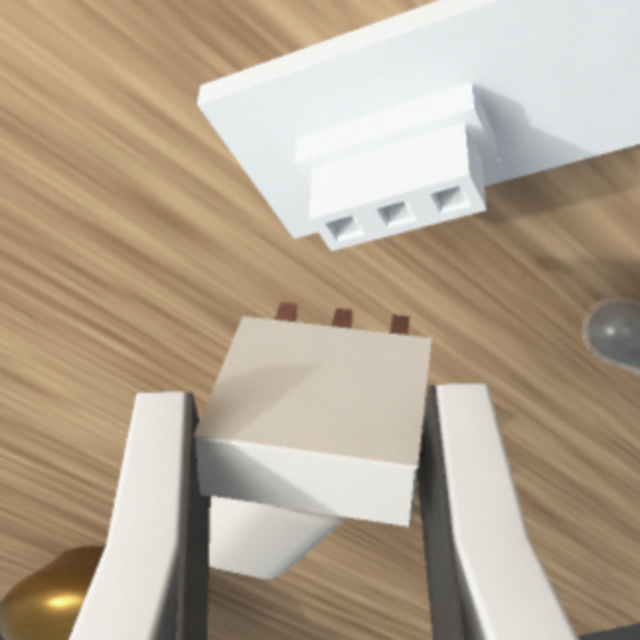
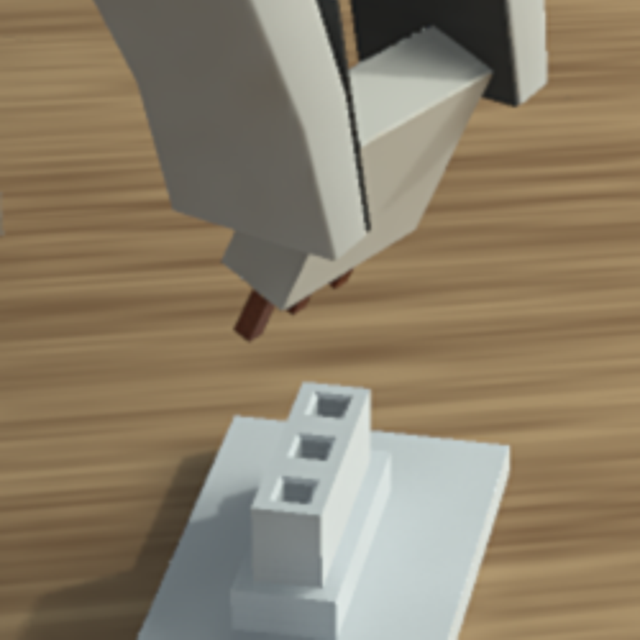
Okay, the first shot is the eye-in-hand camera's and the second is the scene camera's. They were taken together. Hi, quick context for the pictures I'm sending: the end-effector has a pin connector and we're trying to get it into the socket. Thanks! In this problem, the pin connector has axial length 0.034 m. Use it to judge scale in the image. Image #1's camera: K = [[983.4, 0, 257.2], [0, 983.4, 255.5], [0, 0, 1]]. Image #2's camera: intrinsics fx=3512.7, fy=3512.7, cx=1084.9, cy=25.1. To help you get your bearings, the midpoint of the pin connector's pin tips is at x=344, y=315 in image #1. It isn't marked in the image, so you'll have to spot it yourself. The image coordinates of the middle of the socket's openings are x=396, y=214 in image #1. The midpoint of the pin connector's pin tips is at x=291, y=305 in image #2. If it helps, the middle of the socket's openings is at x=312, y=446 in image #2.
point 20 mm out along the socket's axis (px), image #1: x=398, y=329
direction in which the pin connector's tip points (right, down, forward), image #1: [0.21, -0.49, 0.84]
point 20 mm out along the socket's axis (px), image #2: x=310, y=301
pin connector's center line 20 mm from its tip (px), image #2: x=352, y=177
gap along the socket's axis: 12.0 mm
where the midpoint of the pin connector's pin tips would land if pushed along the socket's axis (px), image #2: x=292, y=391
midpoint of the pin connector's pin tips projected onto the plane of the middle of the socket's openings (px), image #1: x=345, y=250
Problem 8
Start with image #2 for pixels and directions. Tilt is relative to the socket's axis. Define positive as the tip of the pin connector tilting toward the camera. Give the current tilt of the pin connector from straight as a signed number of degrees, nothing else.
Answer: -7
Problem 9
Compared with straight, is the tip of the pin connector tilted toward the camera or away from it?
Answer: The tip is tilted 7° away from the camera.
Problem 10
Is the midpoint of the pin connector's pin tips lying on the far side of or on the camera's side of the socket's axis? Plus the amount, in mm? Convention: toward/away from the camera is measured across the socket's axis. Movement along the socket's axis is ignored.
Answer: 10.7 mm to the far side
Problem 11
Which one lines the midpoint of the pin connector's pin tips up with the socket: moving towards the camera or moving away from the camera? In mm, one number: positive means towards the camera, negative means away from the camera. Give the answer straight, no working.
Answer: +10.7
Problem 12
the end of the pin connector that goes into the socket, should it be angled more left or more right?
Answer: right
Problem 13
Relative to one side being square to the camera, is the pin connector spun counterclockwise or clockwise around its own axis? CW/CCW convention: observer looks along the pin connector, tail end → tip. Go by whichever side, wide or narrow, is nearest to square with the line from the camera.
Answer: clockwise
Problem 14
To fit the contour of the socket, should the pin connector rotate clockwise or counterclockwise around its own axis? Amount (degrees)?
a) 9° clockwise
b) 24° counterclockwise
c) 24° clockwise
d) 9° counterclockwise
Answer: b
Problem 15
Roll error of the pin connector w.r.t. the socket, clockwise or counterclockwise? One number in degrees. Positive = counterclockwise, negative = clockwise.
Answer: -24
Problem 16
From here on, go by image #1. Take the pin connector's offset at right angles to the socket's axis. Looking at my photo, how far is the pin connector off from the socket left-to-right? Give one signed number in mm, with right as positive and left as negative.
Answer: -7.3 mm
